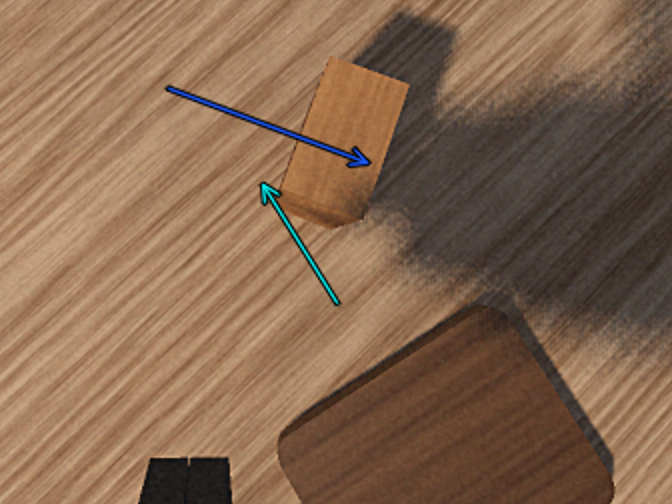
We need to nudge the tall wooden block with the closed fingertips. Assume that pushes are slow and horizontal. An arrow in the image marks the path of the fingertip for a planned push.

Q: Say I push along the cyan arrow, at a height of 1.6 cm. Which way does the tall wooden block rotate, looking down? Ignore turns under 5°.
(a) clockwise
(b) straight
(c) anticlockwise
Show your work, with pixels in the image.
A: The push goes from (337, 303) to (263, 184).
In the image, it goes mostly up.
The center of mass is at (330, 154). Projected to the push's height, it's at (322, 164).
The push's line passes left of the center of mass.
Pushing up, left of the center of mass, turns it clockwise.
Answer: a
